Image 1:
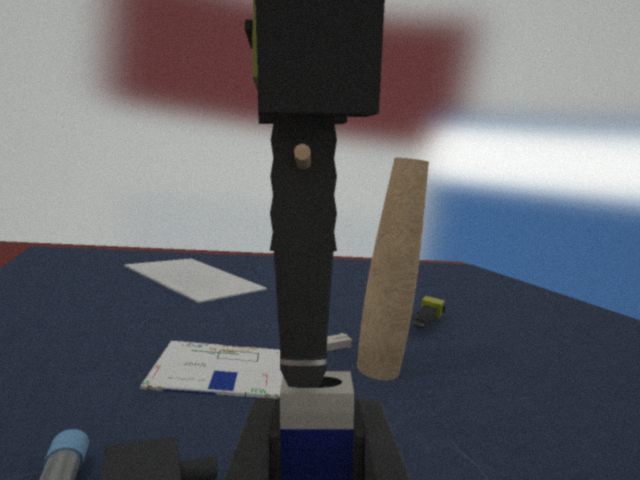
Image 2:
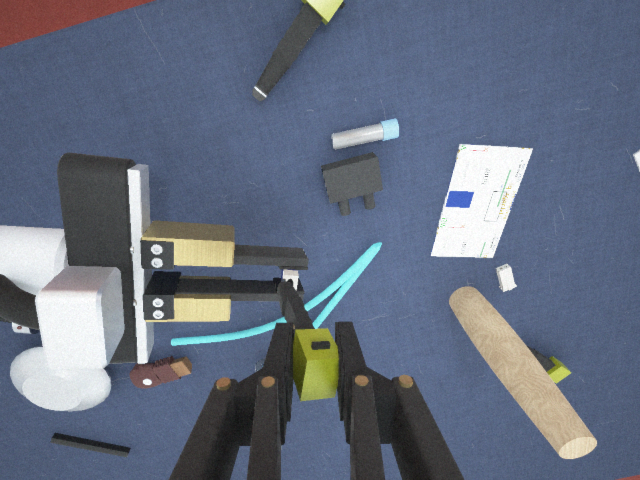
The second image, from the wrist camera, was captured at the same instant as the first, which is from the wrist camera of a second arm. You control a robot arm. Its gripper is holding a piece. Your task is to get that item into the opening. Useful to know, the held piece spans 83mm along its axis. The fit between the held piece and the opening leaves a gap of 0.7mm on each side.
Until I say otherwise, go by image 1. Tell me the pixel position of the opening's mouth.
[316, 381]
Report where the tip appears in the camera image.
[303, 385]
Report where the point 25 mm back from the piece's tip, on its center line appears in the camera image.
[303, 266]
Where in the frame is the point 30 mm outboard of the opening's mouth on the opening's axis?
[316, 248]
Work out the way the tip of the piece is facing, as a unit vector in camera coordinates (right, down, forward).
[0.00, 1.00, -0.05]
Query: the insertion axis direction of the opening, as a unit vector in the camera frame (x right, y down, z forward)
[0.00, 0.99, 0.15]
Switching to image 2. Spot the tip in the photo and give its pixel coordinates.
[282, 283]
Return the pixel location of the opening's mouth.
[289, 286]
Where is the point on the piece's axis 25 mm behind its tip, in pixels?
[291, 304]
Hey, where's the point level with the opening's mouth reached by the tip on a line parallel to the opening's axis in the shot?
[282, 282]
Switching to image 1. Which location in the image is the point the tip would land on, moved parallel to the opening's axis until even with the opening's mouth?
[303, 393]
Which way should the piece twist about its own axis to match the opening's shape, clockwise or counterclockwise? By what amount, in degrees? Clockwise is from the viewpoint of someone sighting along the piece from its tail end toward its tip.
0.2° counterclockwise
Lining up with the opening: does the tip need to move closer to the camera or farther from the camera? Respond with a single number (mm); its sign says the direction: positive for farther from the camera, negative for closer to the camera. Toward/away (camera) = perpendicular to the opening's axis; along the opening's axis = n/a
+4.7
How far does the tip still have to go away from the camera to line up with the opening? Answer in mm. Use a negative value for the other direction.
+4.7
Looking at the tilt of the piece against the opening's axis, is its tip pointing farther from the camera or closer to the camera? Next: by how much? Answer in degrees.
11.3° closer
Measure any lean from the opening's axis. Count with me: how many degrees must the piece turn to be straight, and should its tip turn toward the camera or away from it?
11.3 degrees, away from the camera.
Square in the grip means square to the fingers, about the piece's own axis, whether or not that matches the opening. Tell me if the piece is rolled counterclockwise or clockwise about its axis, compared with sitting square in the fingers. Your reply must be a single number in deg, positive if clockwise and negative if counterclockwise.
+9.2
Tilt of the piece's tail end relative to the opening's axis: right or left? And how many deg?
0.4° right
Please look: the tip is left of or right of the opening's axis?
left
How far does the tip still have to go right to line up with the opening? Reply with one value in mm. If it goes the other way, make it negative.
+2.9
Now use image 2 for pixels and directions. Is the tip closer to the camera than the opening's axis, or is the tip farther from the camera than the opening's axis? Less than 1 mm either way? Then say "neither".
closer
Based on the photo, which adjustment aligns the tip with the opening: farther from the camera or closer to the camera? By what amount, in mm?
3.4 mm farther
